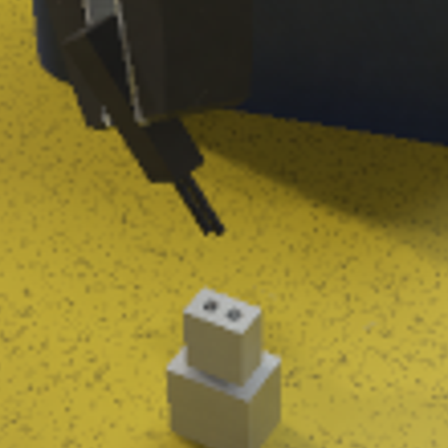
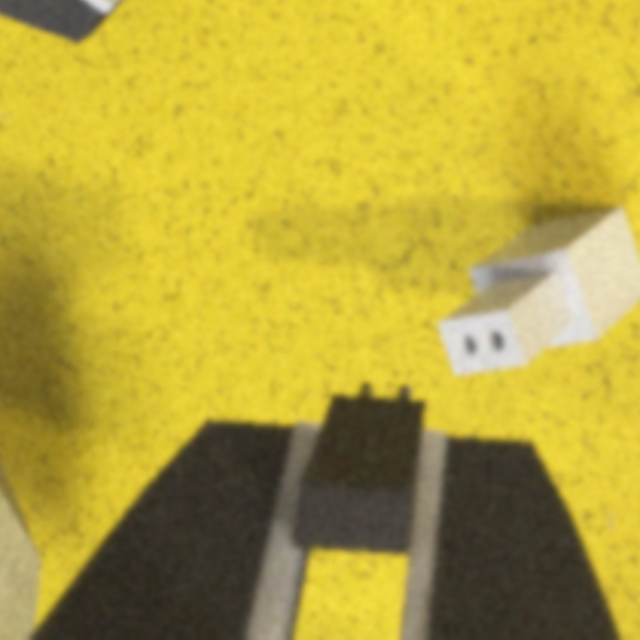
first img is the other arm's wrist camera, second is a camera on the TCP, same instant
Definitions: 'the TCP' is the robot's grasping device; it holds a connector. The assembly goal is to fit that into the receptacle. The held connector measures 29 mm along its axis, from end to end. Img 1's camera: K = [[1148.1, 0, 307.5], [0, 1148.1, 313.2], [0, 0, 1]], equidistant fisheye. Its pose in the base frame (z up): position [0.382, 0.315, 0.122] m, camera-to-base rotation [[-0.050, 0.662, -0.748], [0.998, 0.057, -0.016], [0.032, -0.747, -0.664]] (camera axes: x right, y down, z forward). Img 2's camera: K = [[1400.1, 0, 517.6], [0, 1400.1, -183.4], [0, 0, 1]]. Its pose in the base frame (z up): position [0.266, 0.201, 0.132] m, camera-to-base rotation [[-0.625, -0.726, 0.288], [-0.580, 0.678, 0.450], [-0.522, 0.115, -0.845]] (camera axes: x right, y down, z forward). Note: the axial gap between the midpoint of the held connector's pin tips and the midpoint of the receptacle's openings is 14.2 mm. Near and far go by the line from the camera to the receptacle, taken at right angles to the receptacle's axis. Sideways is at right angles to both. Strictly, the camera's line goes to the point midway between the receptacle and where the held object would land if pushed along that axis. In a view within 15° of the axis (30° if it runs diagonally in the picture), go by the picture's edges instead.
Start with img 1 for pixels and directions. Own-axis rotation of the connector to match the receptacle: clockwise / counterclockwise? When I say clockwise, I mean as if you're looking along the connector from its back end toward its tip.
counterclockwise
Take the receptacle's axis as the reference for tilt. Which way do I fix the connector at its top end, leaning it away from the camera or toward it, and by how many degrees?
Toward the camera, 19.5°
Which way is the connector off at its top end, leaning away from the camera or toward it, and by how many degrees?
Away from the camera, 19.5°
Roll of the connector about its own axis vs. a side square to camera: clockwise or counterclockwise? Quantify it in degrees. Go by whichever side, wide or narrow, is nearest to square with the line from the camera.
Hard to tell from this view: somewhere between 7.0 degrees counterclockwise and 46.0 degrees counterclockwise. A closer look or another angle would help.
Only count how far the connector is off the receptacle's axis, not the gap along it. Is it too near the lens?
Yes
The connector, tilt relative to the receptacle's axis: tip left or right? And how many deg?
right, 29.3 degrees
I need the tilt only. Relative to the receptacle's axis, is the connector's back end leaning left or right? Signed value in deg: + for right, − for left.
-29.3
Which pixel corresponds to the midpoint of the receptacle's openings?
(222, 310)
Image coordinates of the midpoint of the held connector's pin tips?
(215, 232)
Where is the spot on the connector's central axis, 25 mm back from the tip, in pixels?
(106, 57)
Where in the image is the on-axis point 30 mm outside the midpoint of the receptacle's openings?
(218, 113)
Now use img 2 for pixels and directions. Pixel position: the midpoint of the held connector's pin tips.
(385, 390)
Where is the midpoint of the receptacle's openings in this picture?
(480, 343)
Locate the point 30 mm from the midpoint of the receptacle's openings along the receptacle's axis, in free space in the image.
(278, 503)
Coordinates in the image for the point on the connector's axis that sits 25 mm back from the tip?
(358, 497)
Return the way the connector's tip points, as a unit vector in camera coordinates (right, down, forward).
[-0.02, 0.09, 1.00]
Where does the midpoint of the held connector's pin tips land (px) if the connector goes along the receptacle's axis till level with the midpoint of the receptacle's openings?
(471, 324)
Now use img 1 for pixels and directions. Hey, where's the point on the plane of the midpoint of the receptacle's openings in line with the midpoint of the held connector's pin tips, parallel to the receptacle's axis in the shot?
(217, 319)
